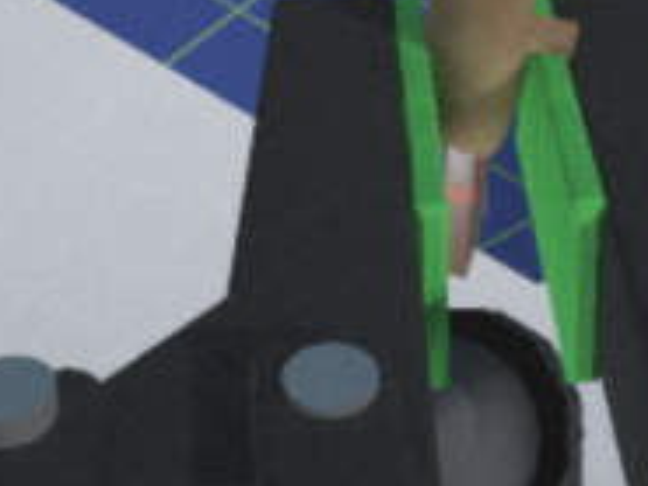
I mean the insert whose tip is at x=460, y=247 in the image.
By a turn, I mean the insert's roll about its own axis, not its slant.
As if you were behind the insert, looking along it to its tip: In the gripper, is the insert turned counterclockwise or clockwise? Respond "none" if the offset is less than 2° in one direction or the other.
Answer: clockwise
